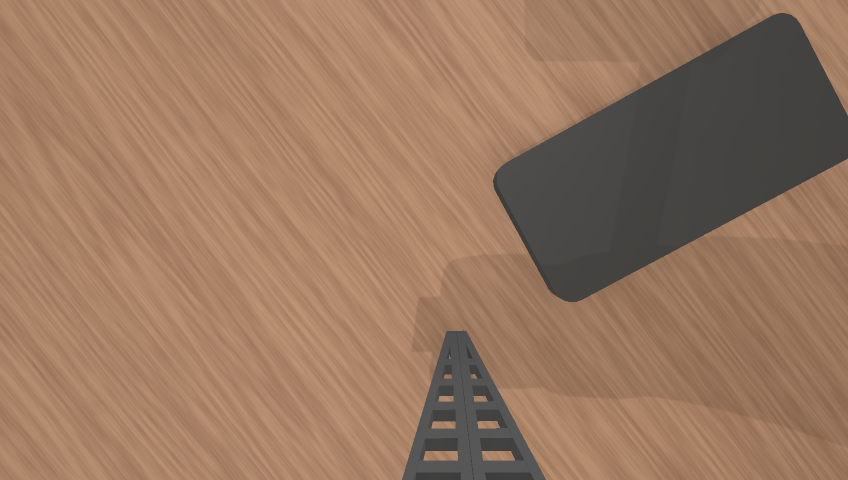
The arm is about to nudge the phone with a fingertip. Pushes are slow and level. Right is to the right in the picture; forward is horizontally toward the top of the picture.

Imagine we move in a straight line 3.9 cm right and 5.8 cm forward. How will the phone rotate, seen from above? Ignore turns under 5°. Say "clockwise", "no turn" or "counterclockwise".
clockwise

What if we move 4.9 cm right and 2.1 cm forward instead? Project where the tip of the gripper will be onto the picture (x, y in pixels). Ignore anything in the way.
[571, 288]

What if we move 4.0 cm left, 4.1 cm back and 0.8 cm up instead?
[362, 438]

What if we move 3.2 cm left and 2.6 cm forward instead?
[382, 274]
